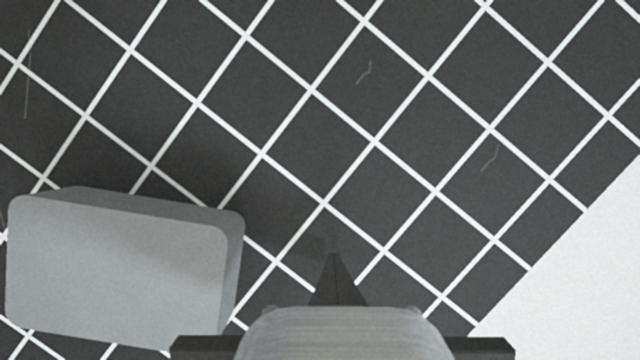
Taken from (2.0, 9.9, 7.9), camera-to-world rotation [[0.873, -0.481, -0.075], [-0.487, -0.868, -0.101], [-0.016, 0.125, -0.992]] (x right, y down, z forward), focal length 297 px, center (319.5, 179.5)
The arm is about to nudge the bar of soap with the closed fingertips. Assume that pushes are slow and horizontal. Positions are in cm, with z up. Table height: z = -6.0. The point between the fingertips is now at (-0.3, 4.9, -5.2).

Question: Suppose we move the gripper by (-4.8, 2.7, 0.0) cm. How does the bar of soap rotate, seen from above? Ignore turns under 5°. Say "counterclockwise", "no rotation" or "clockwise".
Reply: no rotation

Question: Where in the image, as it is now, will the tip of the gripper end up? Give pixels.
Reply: (214, 261)

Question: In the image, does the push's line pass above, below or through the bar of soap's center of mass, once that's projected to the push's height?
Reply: Through it
